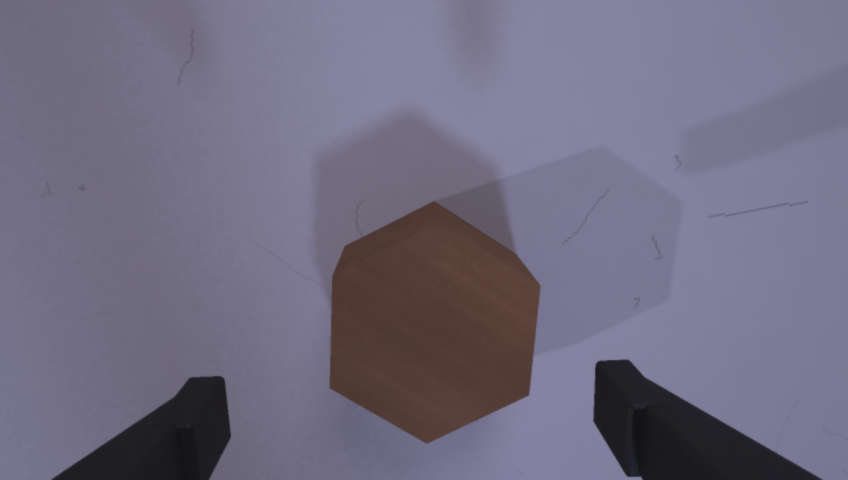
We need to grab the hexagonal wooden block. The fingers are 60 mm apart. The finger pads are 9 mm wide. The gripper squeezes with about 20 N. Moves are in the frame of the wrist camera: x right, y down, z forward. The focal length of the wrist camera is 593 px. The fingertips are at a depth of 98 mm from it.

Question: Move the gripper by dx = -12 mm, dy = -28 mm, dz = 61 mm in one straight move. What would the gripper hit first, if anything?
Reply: The hexagonal wooden block

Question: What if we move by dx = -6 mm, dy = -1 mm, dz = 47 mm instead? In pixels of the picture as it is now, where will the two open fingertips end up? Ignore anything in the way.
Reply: [267, 347] and [514, 337]

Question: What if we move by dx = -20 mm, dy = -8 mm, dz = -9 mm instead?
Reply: [75, 369] and [480, 352]

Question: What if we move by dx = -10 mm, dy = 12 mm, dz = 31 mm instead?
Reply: [229, 421] and [505, 409]

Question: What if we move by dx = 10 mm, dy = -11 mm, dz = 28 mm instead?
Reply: [322, 316] and [604, 305]

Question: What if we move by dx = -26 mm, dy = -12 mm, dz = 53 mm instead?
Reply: [194, 301] and [432, 292]

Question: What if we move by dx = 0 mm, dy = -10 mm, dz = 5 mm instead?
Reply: [237, 338] and [585, 325]
